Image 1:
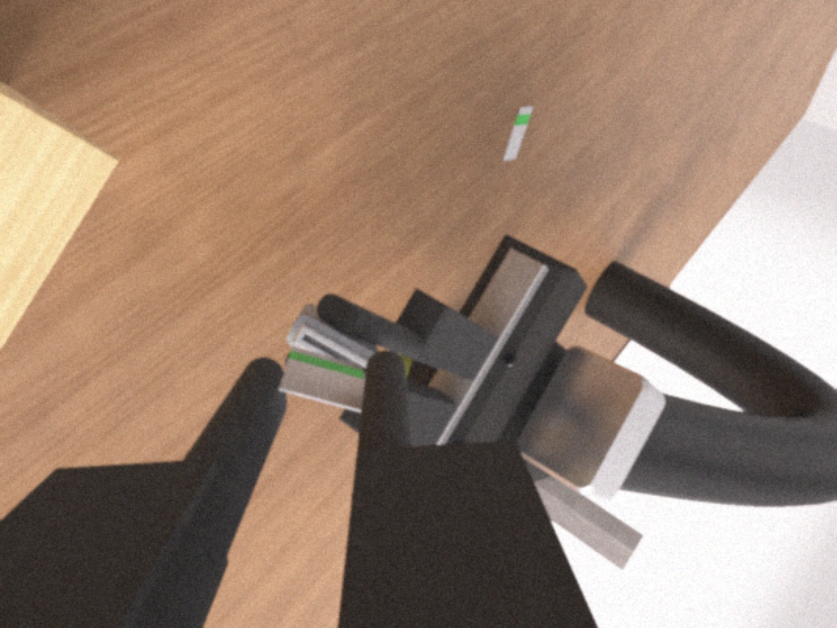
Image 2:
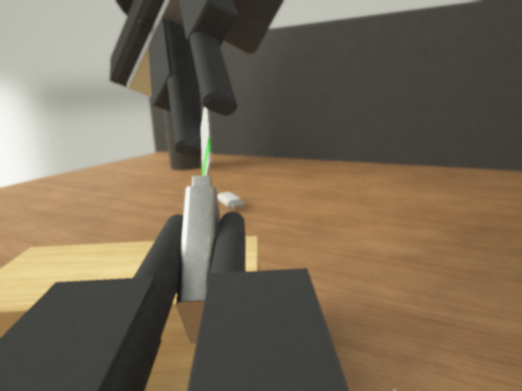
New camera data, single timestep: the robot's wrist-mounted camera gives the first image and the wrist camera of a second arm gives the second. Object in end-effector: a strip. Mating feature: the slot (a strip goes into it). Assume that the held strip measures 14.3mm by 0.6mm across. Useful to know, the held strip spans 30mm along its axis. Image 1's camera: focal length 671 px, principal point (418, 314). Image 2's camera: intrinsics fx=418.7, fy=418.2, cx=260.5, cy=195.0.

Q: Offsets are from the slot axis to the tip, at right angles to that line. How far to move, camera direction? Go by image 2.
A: 1.8 mm toward the camera.
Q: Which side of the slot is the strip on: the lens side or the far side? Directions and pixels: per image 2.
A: the far side
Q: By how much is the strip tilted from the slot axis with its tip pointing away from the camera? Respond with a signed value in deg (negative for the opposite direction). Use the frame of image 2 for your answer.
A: 1
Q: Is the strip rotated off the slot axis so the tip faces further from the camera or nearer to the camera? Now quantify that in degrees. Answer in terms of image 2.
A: 1 degree further
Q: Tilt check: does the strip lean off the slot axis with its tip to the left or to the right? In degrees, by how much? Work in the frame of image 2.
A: 4 degrees right
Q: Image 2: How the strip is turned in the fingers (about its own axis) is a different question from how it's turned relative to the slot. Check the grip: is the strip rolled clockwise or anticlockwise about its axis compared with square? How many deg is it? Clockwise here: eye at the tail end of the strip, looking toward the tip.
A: 21 degrees clockwise
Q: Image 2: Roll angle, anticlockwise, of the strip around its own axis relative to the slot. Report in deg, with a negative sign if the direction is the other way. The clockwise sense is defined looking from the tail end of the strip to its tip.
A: 14
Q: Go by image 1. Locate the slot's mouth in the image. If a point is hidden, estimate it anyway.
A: (335, 354)
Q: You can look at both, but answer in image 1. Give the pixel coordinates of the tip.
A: (327, 357)
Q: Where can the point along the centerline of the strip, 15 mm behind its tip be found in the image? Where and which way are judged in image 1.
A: (325, 376)
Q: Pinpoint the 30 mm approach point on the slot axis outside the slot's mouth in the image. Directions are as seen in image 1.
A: (335, 382)
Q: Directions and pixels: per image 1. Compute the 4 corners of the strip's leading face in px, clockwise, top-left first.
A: (292, 345), (362, 365), (361, 368), (291, 348)
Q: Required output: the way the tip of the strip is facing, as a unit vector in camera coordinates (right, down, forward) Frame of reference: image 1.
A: [-0.12, -0.16, 0.98]
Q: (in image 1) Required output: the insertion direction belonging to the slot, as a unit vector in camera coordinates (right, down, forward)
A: [-0.12, -0.09, 0.99]
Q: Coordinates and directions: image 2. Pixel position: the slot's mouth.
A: (205, 197)
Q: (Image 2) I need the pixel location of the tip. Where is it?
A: (206, 179)
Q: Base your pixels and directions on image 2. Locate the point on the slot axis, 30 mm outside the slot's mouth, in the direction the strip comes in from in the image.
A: (208, 126)
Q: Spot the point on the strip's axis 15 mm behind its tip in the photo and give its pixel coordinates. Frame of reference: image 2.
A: (205, 143)
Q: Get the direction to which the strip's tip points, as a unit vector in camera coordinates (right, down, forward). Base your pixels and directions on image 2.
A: [0.12, 0.77, -0.63]
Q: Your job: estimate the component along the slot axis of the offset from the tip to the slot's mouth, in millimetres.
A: 8.7
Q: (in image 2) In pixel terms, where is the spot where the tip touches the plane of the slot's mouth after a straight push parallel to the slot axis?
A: (205, 202)
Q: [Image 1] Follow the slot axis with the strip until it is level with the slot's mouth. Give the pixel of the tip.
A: (327, 350)
